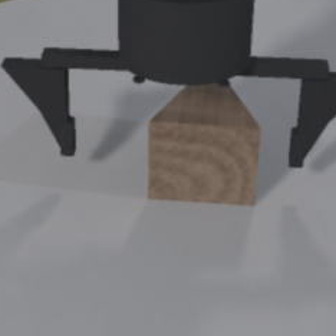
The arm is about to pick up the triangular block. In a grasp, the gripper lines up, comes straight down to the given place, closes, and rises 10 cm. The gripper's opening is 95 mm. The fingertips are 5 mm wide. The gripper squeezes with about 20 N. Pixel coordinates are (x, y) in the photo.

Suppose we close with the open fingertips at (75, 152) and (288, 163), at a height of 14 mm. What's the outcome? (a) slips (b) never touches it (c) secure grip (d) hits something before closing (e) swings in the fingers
c
